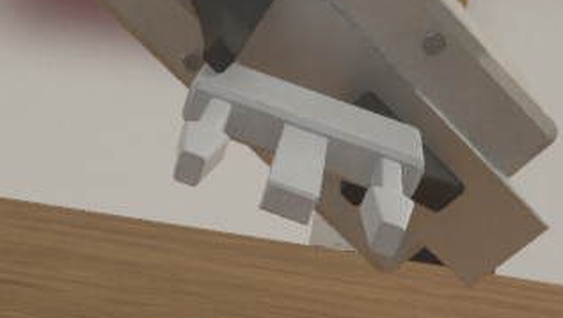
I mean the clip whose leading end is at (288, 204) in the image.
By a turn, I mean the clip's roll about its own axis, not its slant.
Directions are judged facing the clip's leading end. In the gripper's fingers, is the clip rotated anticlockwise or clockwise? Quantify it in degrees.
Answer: Anticlockwise, 25 degrees
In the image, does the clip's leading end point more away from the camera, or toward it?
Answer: Toward
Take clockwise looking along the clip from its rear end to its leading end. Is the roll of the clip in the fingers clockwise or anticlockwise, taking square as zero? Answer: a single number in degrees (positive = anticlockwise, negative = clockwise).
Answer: -25
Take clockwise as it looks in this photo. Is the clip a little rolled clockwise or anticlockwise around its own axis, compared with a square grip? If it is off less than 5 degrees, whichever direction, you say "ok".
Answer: Anticlockwise
